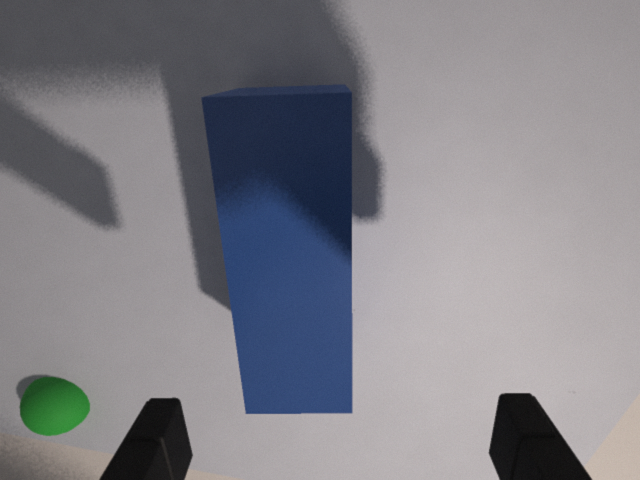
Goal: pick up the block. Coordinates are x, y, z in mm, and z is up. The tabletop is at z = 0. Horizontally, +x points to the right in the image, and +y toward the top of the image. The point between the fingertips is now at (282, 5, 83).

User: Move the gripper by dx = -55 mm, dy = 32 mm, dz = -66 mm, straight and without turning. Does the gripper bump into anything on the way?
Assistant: Yes.
